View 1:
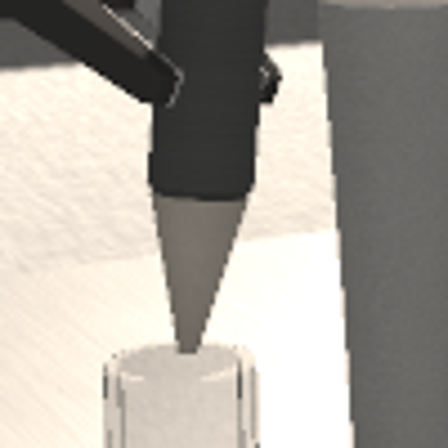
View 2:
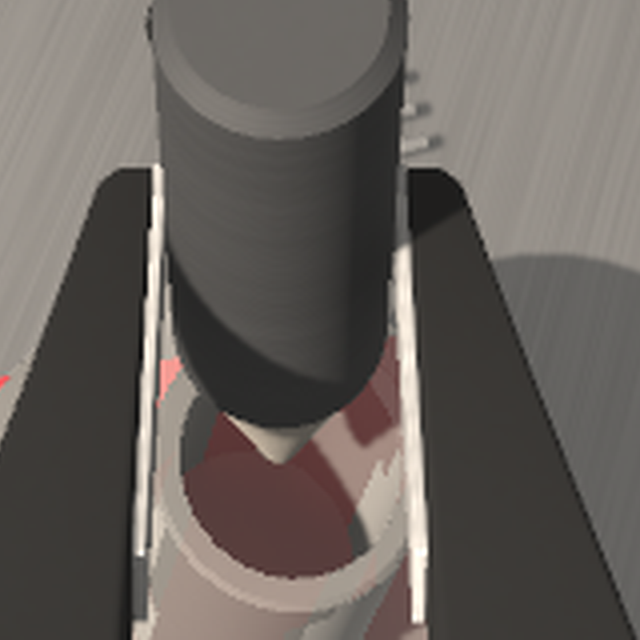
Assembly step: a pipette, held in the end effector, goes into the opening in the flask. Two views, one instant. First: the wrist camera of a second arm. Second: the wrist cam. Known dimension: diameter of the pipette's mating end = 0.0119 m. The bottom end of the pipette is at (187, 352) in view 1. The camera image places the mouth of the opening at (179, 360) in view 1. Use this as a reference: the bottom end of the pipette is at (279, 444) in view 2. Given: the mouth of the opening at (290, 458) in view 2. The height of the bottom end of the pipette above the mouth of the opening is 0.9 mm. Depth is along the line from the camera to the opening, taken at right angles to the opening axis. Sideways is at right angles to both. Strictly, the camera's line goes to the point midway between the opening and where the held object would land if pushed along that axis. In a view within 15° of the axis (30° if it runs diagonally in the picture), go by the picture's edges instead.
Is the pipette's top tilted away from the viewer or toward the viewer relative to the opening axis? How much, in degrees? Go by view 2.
toward, 3°

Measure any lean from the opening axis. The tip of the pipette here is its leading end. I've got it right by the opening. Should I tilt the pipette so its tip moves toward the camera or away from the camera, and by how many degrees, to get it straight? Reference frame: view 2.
Tip toward the camera, 3°

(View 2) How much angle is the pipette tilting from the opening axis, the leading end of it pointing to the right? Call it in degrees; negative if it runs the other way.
8

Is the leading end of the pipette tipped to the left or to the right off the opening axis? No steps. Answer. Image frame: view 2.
right
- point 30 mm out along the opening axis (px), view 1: (171, 113)
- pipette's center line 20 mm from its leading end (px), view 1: (200, 185)
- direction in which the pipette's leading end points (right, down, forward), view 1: [-0.07, 1.00, -0.03]
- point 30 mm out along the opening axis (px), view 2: (369, 261)
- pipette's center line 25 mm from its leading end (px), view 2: (279, 281)
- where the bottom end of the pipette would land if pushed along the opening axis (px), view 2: (277, 449)
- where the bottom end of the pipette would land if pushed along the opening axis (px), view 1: (188, 360)
